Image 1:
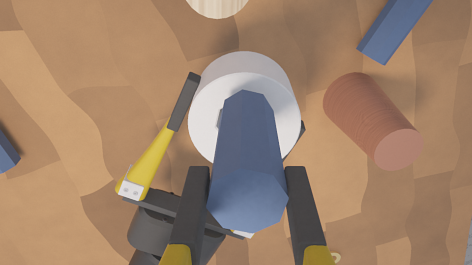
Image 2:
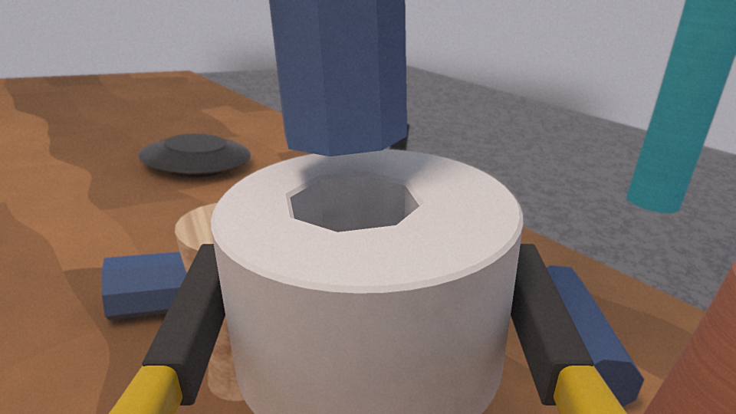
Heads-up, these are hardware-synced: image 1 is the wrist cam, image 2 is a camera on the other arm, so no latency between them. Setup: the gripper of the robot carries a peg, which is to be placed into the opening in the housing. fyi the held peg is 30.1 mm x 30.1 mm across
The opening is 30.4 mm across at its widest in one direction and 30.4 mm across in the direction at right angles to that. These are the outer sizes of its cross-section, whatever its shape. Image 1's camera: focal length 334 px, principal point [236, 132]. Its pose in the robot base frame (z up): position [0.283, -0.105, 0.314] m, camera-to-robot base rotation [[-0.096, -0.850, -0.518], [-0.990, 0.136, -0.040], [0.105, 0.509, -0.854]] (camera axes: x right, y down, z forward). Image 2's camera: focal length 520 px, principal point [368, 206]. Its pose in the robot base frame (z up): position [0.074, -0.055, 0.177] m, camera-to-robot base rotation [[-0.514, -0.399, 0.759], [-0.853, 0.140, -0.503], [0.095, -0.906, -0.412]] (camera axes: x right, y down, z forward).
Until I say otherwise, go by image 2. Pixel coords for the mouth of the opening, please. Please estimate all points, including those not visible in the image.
[353, 198]
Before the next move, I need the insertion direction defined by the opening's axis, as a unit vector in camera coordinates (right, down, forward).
[0.01, 0.89, 0.45]
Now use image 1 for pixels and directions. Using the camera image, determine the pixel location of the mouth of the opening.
[240, 123]
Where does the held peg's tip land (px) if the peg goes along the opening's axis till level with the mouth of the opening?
[246, 105]
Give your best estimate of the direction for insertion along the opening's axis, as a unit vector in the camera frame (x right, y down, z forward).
[0.01, -0.50, 0.87]
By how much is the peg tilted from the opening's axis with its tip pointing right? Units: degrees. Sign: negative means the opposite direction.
1
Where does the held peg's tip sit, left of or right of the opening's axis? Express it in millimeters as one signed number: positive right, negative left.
4
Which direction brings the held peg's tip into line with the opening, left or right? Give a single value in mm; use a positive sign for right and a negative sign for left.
-4
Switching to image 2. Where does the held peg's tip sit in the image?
[344, 135]
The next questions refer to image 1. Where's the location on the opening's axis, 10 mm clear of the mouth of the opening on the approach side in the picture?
[240, 130]
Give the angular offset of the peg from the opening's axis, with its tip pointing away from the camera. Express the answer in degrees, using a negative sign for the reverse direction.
2
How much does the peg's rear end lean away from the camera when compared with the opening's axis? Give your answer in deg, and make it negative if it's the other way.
-2
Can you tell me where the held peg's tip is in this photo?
[246, 114]
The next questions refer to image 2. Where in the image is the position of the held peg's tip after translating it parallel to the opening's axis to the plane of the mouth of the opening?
[346, 177]
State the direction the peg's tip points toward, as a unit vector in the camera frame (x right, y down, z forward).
[0.05, 0.90, 0.42]
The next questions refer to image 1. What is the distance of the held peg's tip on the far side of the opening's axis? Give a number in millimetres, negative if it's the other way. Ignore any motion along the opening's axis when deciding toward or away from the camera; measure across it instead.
-12
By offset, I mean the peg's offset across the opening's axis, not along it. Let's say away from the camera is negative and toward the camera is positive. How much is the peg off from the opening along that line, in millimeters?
+12 mm
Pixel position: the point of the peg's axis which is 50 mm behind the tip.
[246, 158]
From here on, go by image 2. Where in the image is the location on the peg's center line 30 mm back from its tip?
[336, 12]
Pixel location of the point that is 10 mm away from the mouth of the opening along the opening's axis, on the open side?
[352, 160]
